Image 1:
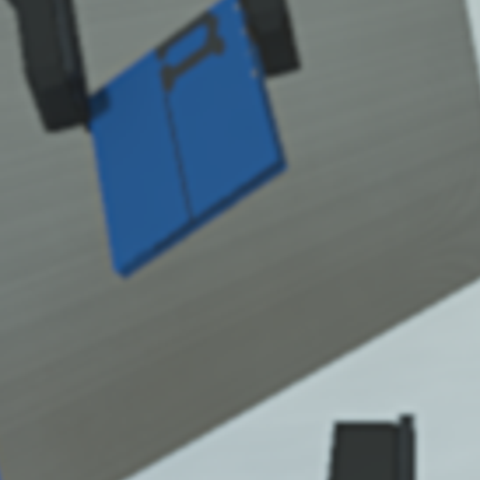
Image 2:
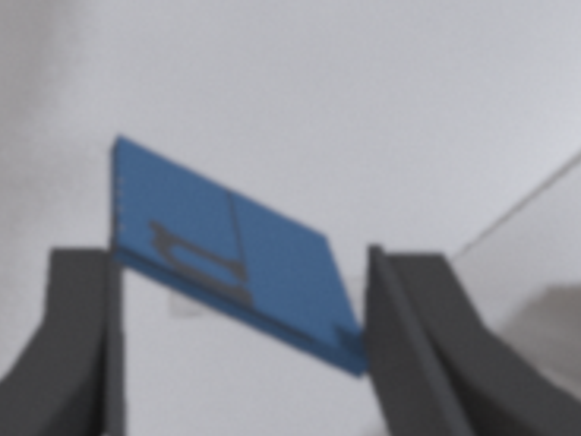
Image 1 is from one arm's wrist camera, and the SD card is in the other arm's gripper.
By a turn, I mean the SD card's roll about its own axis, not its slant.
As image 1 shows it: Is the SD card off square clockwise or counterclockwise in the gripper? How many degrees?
Counterclockwise, 26 degrees

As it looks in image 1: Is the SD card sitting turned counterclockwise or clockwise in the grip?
Counterclockwise

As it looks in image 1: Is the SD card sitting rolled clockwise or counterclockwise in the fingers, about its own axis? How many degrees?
Counterclockwise, 26 degrees
